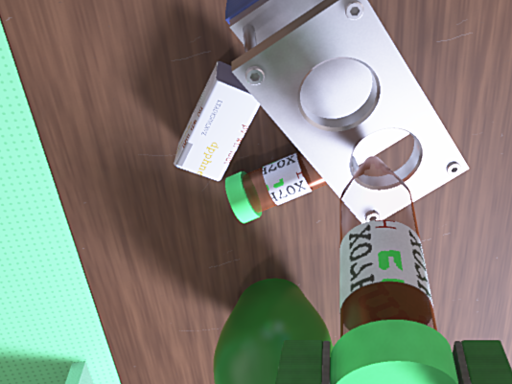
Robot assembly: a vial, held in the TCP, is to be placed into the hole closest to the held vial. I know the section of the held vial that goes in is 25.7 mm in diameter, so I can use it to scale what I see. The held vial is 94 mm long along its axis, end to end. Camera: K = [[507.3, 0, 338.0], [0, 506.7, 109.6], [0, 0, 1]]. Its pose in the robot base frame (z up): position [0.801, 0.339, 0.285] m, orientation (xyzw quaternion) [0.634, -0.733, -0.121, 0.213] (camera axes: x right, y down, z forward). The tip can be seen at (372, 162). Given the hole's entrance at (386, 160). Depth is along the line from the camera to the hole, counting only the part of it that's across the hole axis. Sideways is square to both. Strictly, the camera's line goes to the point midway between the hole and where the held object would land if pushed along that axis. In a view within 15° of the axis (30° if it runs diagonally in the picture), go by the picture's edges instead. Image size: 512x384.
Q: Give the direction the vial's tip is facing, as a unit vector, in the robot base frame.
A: [0.05, -0.16, -0.99]
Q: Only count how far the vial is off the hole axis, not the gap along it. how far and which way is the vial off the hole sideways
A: 5.6 mm left
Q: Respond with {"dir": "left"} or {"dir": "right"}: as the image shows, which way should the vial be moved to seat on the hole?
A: {"dir": "right"}
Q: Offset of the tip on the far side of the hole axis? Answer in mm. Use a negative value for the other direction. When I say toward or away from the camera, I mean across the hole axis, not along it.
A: -5.0
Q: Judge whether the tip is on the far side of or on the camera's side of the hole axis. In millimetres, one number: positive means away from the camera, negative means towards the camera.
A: -5.0
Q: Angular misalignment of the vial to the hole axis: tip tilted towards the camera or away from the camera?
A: Away
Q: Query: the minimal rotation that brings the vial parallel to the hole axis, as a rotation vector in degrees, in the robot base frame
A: [11, -1, 1]
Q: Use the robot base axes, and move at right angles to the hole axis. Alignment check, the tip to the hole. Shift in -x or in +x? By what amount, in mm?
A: -x, 3.2 mm
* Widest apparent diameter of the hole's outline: 71 px
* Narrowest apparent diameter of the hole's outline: 55 px
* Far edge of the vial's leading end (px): (374, 168)
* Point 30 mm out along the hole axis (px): (410, 209)
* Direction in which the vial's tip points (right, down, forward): [0.00, -0.51, 0.86]
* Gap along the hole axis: 3.5 mm
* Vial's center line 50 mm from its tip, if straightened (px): (413, 256)
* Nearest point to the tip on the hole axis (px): (389, 165)
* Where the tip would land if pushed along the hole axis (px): (369, 157)
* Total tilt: 11°
